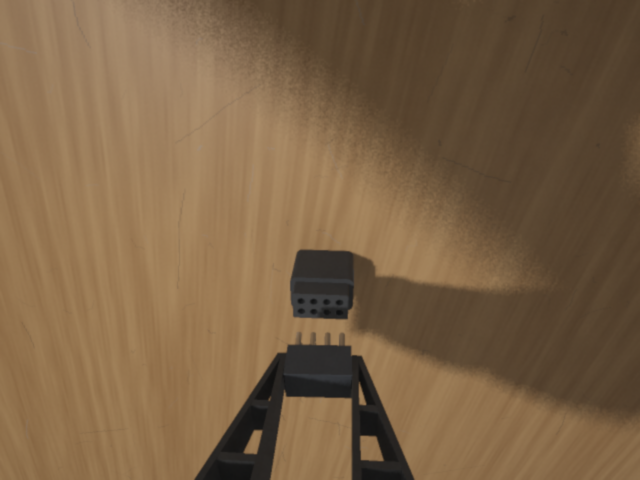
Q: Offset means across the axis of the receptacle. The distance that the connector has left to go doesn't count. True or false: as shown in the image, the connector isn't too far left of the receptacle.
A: True
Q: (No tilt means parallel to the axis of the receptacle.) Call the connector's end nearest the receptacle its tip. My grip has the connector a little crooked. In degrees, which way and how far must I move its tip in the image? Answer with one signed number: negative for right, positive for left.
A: -1.7°
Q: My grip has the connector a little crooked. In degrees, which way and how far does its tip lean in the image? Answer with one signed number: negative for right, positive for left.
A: 1.7°
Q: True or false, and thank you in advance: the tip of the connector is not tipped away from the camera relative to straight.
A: True
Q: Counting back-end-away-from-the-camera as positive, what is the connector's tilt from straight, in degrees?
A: 2.8 degrees
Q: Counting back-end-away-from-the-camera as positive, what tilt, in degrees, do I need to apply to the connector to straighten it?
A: -2.8 degrees
